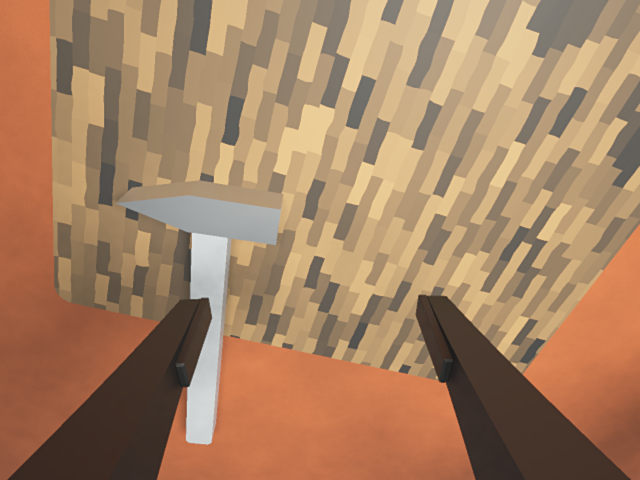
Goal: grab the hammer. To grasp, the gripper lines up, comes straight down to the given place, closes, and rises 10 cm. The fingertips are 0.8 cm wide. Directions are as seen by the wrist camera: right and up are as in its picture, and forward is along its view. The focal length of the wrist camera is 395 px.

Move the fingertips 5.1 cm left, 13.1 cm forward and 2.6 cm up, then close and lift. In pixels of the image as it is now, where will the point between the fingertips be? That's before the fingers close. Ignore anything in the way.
[236, 230]

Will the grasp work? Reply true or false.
true
